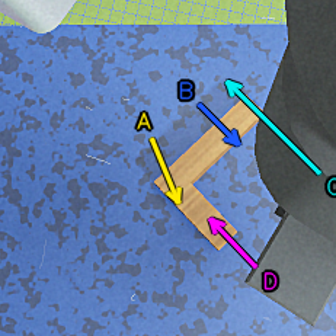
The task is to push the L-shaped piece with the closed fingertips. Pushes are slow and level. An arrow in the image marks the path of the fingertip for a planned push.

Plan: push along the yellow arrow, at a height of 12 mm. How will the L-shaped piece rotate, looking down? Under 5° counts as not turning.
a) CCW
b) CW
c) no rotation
a
